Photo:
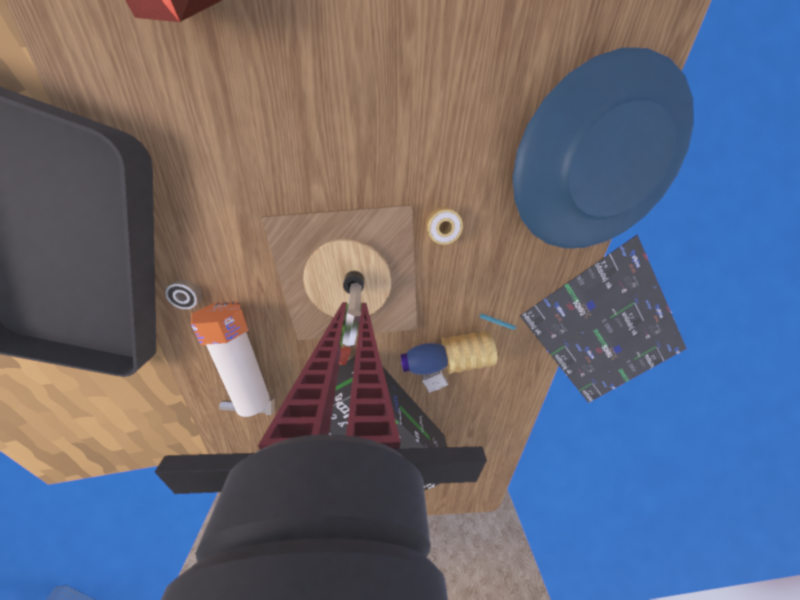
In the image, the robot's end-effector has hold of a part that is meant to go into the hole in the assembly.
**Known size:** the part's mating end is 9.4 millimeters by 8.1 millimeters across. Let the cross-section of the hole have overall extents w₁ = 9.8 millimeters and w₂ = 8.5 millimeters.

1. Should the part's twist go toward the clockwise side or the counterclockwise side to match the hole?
counterclockwise
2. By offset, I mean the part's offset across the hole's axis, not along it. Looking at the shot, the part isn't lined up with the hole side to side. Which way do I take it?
Left
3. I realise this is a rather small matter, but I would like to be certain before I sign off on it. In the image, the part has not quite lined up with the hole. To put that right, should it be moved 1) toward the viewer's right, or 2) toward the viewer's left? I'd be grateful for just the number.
2
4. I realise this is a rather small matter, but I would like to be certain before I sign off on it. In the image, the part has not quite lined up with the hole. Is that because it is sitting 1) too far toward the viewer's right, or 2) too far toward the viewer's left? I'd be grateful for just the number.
1
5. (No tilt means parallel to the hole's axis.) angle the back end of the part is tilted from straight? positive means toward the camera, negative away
+2°
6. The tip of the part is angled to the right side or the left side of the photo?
It is angled to the left side.
